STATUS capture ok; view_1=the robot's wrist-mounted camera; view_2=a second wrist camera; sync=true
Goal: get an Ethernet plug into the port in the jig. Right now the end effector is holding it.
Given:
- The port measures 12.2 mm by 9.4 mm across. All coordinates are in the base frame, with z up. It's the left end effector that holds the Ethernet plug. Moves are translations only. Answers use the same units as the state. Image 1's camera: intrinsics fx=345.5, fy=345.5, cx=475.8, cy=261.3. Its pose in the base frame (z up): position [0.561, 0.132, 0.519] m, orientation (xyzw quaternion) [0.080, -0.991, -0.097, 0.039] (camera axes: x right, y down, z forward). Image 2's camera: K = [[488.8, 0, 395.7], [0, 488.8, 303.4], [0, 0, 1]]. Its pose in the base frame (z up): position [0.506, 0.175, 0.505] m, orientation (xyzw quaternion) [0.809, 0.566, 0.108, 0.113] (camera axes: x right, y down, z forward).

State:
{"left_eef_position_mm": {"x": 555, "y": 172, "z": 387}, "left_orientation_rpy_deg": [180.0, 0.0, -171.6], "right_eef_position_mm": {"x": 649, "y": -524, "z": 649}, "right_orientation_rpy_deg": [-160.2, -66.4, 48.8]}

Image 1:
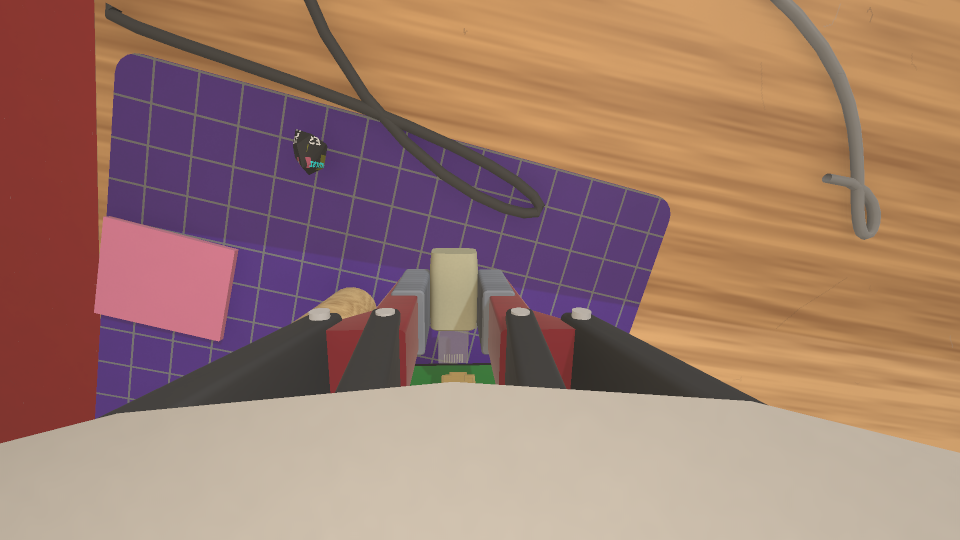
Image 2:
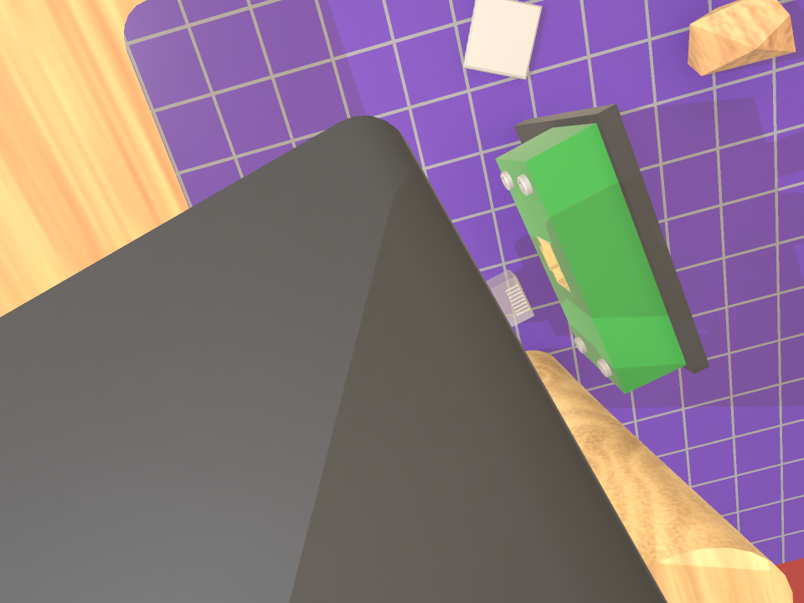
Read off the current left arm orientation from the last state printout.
[180.0, 0.0, -171.6]
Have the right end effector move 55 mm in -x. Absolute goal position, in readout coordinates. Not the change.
{"x": 594, "y": -524, "z": 649}
